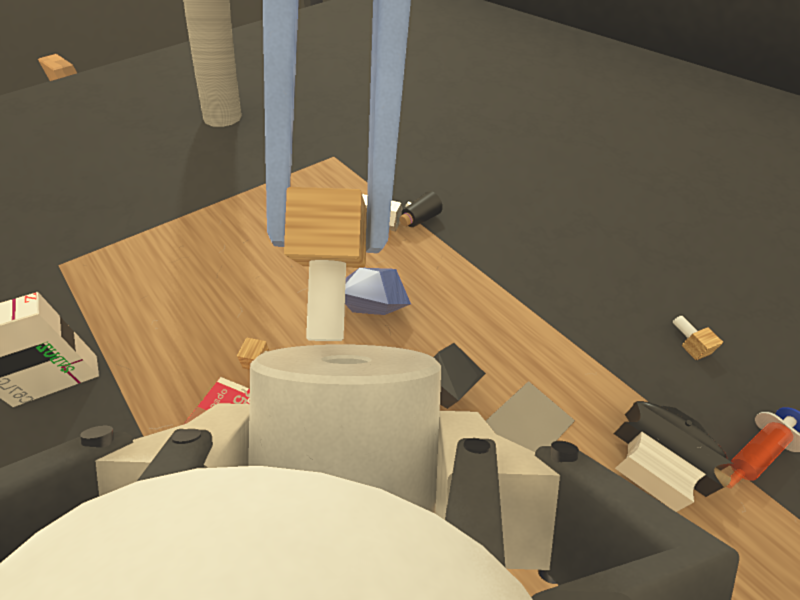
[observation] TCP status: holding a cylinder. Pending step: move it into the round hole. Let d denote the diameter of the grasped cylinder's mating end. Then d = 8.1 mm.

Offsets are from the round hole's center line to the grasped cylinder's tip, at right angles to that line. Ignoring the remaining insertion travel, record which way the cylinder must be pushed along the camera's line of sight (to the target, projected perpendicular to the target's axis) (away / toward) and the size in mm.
Toward, 7 mm
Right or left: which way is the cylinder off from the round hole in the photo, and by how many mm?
Left, 5 mm
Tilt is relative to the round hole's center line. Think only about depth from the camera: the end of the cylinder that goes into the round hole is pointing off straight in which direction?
Toward the camera
